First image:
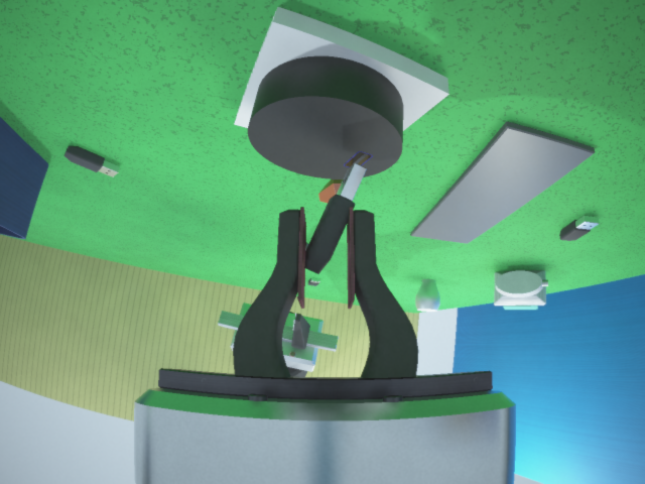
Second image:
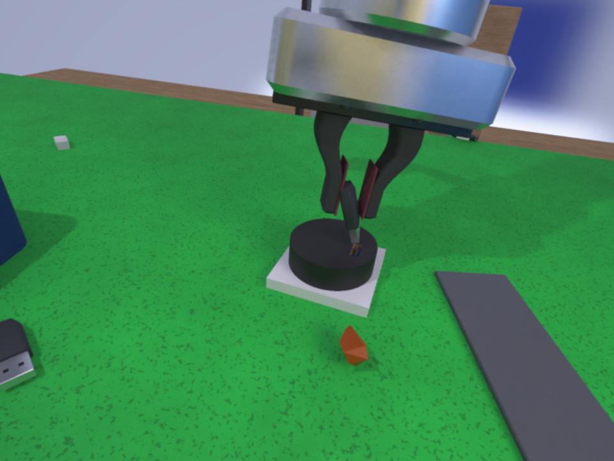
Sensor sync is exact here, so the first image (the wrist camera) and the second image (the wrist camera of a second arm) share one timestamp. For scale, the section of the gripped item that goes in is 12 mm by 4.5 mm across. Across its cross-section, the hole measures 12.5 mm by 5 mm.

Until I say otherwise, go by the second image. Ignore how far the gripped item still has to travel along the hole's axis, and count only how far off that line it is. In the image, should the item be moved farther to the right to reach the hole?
Yes

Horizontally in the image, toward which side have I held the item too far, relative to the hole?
The left.

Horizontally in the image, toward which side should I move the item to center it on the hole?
The right.

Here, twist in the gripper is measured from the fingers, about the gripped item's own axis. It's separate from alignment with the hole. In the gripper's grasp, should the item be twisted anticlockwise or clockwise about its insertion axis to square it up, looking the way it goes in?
Anticlockwise

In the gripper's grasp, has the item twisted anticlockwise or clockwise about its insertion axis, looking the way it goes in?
Clockwise

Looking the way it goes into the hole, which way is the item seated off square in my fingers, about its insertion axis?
Clockwise

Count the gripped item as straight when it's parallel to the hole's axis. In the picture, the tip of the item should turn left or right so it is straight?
left

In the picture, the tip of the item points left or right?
right

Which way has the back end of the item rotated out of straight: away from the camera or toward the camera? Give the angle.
Toward the camera, 16°

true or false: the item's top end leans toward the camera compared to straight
true

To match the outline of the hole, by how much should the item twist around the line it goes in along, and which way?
Clockwise, 11°.

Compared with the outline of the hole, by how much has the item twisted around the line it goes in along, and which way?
Anticlockwise, 11°.

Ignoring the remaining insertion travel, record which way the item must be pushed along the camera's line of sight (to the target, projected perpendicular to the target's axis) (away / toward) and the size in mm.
Toward, 5.1 mm

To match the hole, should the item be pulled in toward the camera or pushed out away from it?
Pulled in

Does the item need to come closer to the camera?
Yes.
